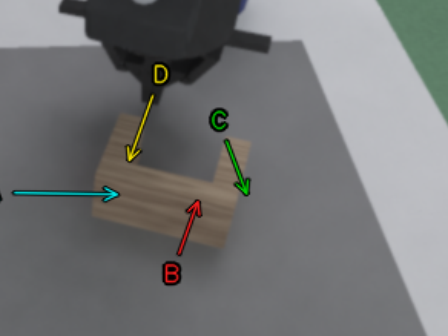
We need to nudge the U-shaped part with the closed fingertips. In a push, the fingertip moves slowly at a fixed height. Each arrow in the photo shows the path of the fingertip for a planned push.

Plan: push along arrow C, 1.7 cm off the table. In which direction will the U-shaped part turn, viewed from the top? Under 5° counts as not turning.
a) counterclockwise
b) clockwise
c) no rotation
b
